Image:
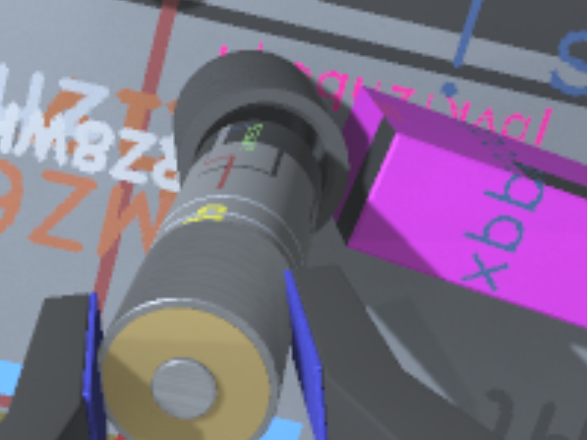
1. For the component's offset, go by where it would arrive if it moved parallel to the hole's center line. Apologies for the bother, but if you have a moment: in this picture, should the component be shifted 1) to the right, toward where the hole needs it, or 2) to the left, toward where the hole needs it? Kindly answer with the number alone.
1
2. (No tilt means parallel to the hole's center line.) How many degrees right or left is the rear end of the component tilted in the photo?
12° left.
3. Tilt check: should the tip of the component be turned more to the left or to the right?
left
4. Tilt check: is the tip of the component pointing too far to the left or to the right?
right
